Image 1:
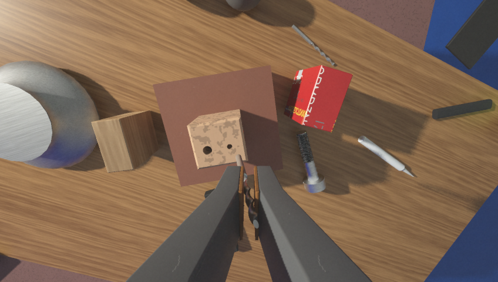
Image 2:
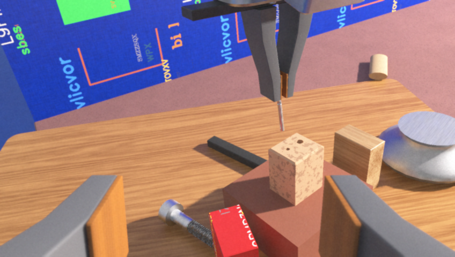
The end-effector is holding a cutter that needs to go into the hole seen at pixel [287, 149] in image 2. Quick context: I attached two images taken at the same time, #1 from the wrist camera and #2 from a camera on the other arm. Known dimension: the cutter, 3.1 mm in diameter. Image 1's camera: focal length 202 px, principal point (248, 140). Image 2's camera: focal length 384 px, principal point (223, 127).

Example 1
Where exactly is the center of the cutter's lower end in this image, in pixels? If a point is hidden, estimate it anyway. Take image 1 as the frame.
(238, 156)

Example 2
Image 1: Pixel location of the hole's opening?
(229, 146)

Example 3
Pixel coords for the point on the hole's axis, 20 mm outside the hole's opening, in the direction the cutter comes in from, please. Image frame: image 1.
(228, 157)

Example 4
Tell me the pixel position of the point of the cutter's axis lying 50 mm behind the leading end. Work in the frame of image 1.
(253, 214)

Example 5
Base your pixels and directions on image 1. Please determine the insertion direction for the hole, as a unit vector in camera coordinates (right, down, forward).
[-0.06, -0.26, 0.96]

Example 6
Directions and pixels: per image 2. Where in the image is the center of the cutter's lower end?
(282, 130)

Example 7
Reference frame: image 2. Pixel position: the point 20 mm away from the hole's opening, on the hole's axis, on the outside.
(287, 128)

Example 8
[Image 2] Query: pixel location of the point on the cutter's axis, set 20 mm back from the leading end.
(279, 108)

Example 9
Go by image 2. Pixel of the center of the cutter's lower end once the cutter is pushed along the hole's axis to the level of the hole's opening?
(282, 151)

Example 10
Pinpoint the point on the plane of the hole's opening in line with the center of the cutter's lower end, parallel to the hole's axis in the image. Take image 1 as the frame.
(238, 145)

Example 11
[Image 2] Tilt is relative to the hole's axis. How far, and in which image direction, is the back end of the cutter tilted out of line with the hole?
4° to the left

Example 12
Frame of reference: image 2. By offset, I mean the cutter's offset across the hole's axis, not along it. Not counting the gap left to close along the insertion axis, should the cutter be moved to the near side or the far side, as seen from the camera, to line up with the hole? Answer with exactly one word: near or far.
far

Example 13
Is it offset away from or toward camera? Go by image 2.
Toward
